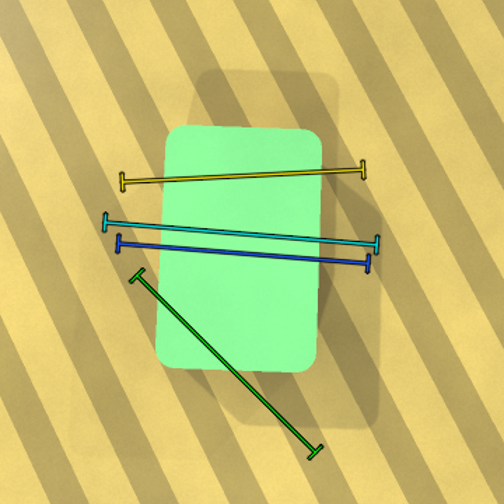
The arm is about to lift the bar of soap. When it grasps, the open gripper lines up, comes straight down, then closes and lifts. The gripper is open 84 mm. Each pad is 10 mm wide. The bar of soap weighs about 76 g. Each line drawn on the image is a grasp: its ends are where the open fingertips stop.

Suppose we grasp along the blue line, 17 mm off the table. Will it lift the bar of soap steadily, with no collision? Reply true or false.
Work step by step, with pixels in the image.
Open fingertips: (118, 243) and (368, 263)
Way in: clear.
The fingers overlap it by 7 mm from their tips.
Width at the pads: 51 mm
Once gripped, the pads press on it head-on.
Weight: about 76 g
Center of mass: (241, 251), 2 mm horizontally from the middle of where it's gripped
The pads can hold that.
Answer: true
